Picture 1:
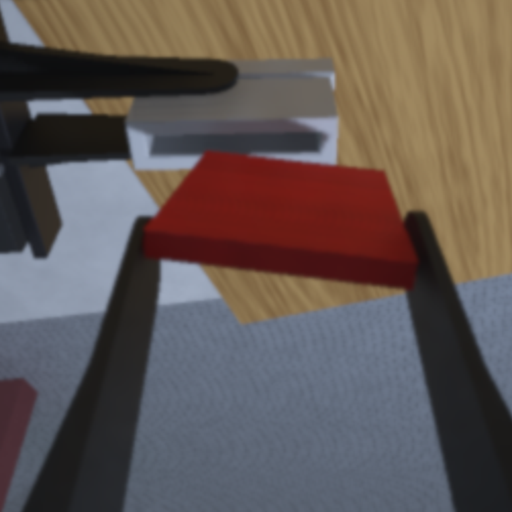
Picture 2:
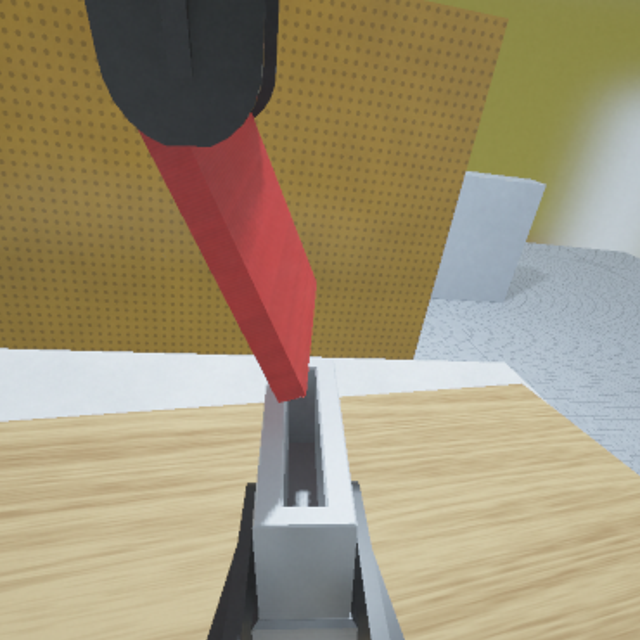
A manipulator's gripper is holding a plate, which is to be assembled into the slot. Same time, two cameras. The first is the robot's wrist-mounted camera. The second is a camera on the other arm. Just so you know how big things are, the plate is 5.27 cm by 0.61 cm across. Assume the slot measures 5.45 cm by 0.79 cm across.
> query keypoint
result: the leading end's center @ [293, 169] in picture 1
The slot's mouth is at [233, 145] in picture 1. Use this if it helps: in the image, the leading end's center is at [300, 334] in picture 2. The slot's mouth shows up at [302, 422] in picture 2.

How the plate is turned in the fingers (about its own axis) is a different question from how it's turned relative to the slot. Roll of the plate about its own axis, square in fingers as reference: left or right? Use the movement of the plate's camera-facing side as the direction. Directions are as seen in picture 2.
Left

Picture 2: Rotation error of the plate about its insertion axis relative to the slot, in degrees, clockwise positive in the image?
+6

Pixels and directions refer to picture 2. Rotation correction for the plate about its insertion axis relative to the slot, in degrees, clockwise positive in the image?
-6

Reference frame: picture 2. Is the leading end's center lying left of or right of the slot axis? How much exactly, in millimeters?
Left, 0.3 mm

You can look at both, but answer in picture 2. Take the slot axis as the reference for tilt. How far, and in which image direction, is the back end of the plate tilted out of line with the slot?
21° to the left

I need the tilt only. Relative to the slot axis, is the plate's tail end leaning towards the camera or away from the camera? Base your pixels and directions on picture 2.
Towards

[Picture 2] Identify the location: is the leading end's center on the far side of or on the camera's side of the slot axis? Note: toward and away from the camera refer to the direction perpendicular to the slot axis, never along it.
Far side

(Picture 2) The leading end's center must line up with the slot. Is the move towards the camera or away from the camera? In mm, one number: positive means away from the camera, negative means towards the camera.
-18.4
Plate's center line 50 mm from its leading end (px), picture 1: [282, 233]
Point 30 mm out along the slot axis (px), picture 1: [228, 206]
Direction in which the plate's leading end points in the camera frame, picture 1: [0.08, -0.24, 0.97]
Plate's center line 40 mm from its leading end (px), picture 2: [229, 168]
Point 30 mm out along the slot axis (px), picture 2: [302, 297]
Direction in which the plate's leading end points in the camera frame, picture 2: [0.35, 0.73, 0.59]
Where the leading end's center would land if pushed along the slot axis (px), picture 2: [301, 383]
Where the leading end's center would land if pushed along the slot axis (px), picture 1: [291, 143]
